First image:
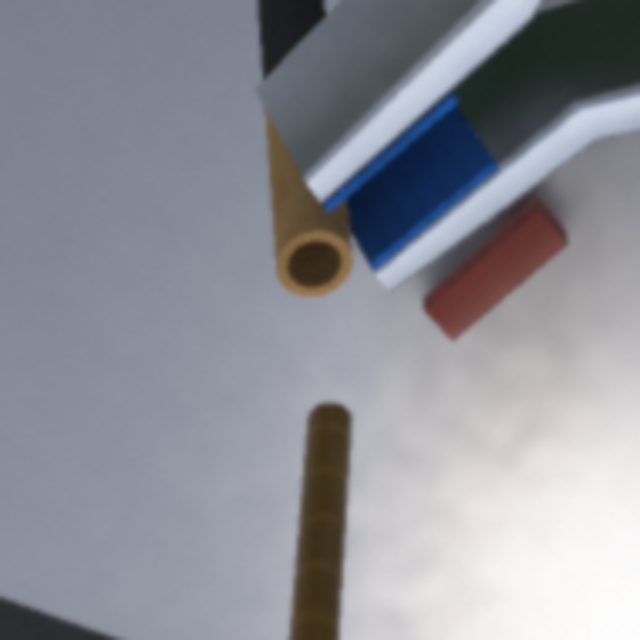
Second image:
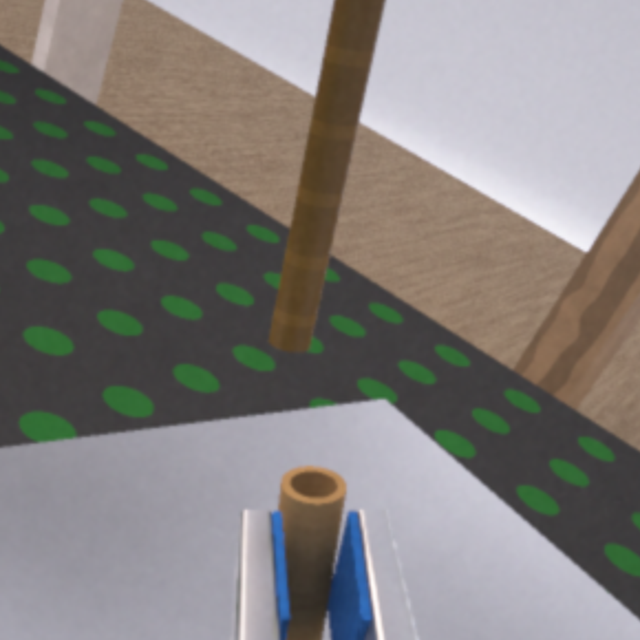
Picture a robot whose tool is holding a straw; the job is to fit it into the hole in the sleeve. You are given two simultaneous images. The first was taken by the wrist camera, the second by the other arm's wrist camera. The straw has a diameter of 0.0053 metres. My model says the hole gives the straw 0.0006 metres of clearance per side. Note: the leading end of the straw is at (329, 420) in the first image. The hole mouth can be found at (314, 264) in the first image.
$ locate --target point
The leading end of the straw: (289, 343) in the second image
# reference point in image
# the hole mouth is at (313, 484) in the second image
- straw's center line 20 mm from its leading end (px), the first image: (320, 545)
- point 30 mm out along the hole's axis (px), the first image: (331, 449)
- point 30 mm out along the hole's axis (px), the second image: (341, 274)
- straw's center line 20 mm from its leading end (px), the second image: (323, 177)
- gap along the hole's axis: 19.8 mm
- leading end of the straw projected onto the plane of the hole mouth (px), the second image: (276, 473)
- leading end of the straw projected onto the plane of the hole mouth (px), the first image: (319, 303)

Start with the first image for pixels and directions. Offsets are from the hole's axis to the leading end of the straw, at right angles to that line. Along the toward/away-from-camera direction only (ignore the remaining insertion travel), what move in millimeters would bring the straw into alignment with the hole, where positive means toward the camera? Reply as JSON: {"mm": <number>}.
{"mm": 5.6}

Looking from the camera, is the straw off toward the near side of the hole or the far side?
Far side

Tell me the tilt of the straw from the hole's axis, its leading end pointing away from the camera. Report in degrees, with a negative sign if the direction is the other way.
4

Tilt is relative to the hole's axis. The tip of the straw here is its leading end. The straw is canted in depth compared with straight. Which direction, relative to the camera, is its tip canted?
Away from the camera

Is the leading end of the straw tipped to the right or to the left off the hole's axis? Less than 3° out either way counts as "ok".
right

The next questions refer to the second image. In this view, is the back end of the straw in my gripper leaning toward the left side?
No

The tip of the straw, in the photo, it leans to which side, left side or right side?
left
